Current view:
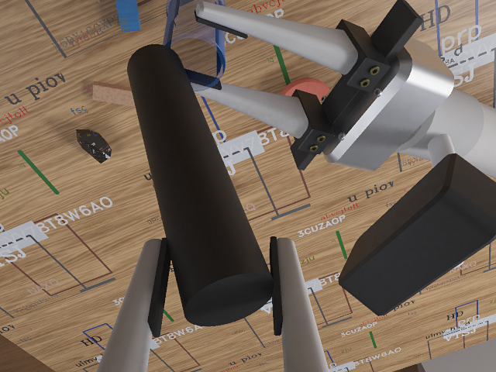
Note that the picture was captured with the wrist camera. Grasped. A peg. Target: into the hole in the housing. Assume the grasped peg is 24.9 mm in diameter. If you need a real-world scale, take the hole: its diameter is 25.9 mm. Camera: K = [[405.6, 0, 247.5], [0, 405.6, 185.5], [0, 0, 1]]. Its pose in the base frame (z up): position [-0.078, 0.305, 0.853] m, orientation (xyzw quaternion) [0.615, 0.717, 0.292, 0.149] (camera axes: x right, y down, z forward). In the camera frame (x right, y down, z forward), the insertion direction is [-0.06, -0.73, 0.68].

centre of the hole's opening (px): (193, 64)
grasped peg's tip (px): (155, 70)
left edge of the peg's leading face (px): (127, 68)
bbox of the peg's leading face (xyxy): [127, 44, 182, 93]
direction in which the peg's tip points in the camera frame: [-0.31, -0.69, 0.65]
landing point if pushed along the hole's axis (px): (156, 65)
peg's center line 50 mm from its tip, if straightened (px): (142, 142)

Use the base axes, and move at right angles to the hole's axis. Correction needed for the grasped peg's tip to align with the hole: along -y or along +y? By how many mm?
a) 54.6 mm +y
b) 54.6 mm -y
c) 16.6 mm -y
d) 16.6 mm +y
d

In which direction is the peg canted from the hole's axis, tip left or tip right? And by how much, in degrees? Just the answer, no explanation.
left, 14°

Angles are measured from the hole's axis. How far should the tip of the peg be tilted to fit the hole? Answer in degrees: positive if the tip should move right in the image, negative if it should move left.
+14°

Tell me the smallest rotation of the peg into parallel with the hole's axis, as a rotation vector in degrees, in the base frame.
[14, 4, -3]

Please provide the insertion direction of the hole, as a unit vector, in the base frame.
[-0.19, 0.05, -0.98]

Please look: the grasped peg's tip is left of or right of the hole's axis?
left

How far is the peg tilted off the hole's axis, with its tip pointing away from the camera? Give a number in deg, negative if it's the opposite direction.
4

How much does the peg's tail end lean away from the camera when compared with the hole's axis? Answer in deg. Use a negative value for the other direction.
-4
